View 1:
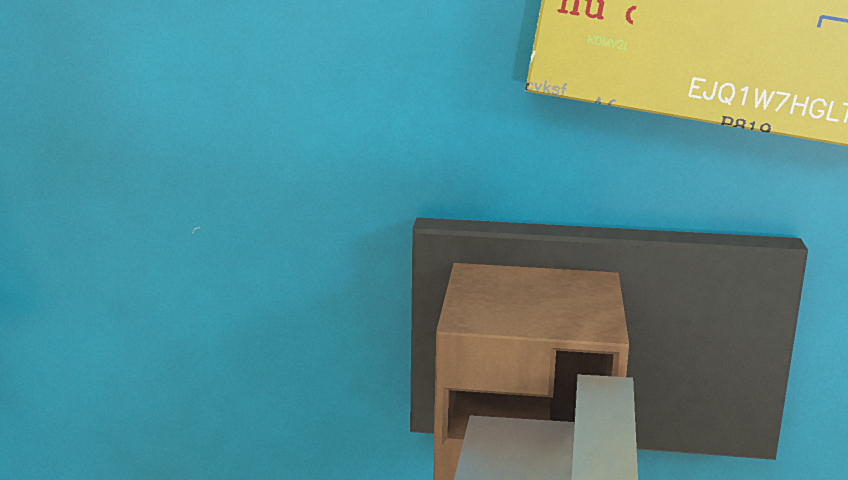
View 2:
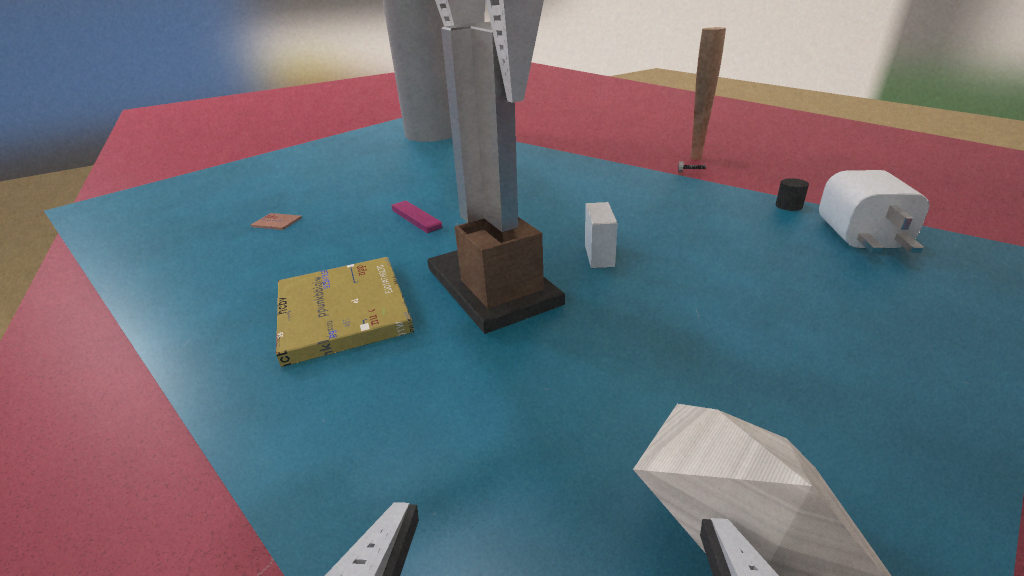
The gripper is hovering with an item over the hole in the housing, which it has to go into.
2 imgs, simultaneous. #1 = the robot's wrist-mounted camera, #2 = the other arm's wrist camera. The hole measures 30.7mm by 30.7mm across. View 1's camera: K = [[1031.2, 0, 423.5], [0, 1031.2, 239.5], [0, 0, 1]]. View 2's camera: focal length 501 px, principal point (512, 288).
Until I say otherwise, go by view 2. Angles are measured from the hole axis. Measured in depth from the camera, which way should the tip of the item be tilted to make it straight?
Toward the camera
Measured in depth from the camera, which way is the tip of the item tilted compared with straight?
Away from the camera
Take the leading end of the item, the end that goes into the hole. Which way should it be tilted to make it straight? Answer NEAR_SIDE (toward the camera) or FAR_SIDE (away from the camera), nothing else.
NEAR_SIDE
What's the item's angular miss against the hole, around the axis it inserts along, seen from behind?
2 degrees counterclockwise
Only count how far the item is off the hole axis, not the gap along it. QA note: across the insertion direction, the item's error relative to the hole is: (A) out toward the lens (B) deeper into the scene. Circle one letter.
B
